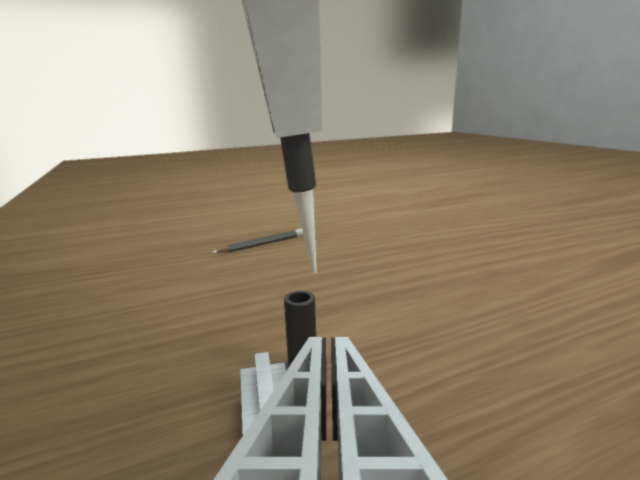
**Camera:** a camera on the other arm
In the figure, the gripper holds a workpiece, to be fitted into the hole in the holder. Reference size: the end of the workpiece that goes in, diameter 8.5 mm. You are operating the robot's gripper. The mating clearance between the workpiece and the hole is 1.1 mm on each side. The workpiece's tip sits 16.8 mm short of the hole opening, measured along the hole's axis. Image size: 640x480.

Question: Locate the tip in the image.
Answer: [314, 272]

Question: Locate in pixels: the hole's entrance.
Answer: [299, 297]

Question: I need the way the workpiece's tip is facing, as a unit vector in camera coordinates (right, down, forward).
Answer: [0.13, 0.92, 0.37]

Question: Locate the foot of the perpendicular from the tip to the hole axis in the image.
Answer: [297, 265]

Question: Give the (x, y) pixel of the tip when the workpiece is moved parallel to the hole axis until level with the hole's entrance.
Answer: [315, 305]

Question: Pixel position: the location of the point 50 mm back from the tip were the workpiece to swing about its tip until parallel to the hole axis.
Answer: [311, 160]

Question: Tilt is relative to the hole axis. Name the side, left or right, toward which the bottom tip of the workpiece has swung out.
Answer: right

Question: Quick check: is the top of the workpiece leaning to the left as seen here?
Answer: Yes.

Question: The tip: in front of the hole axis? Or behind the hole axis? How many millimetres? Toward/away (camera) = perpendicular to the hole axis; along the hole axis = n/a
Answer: In front, 9 mm

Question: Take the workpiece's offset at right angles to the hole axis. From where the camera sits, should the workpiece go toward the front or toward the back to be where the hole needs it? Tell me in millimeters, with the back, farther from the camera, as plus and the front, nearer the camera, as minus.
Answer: +9 mm

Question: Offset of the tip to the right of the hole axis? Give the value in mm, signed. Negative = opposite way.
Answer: +8

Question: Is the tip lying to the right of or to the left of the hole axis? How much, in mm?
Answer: Right, 8 mm
